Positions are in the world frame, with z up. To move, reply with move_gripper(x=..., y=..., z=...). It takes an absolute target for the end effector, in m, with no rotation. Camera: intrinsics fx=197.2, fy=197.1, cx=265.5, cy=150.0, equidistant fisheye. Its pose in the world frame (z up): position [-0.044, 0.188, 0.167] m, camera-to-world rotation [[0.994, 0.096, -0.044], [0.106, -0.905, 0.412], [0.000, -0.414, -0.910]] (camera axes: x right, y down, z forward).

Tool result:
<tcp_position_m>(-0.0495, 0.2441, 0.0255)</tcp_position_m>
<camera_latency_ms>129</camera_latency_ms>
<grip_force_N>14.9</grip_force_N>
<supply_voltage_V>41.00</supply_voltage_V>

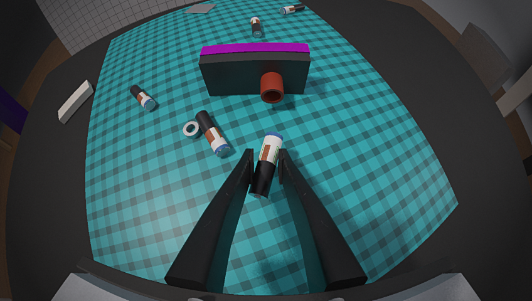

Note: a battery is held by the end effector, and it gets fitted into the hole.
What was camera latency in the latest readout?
129 ms
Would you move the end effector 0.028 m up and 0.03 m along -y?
move_gripper(x=-0.0495, y=0.2141, z=0.0535)
